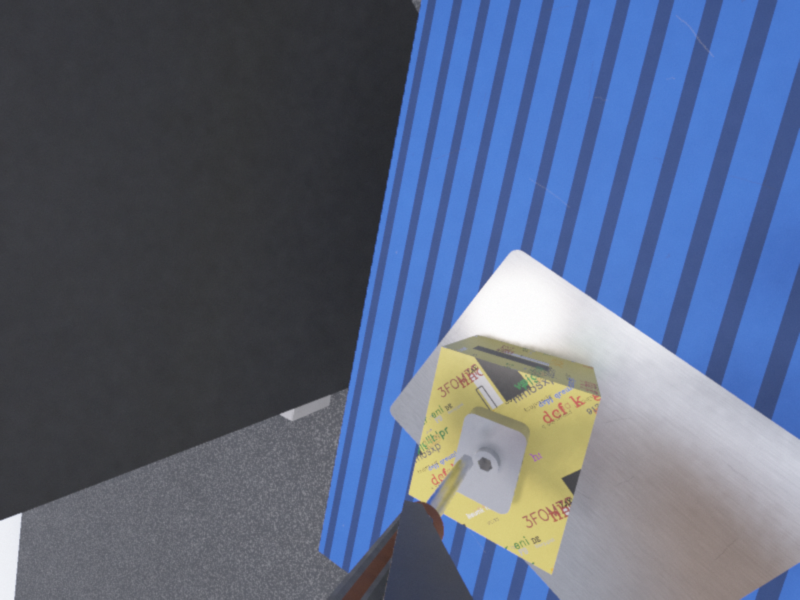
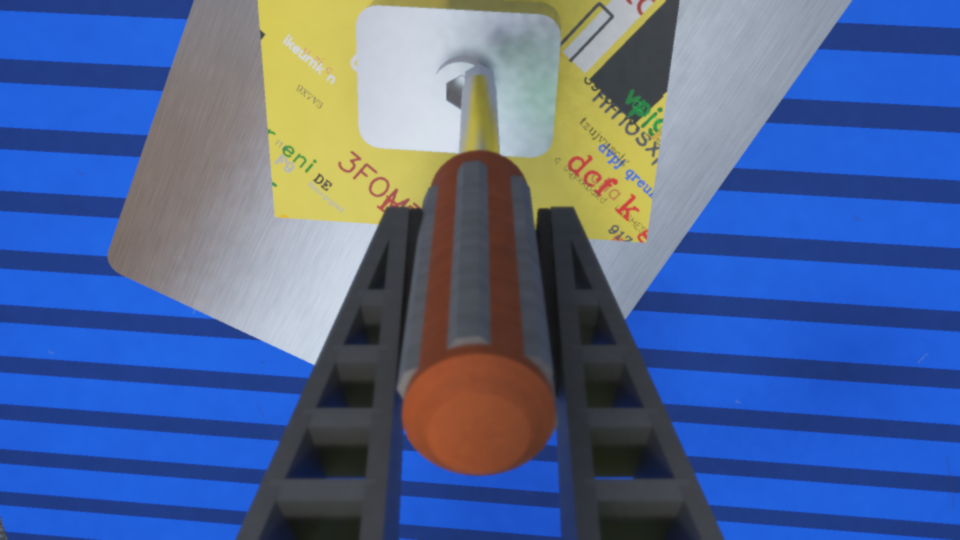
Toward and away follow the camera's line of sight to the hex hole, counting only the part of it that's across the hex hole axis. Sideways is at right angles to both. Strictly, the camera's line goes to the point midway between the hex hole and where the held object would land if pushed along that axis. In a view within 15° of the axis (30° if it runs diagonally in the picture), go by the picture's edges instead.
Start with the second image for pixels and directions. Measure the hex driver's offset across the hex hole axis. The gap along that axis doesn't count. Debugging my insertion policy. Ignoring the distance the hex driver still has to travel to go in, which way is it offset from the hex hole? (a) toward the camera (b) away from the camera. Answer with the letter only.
a

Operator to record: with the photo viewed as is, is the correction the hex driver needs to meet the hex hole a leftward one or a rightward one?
Leftward

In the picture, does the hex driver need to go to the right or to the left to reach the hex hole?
It needs to go to the left.

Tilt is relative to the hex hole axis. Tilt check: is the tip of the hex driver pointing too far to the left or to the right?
left

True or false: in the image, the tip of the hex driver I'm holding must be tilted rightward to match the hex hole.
True

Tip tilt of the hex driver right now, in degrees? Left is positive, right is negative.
+5°
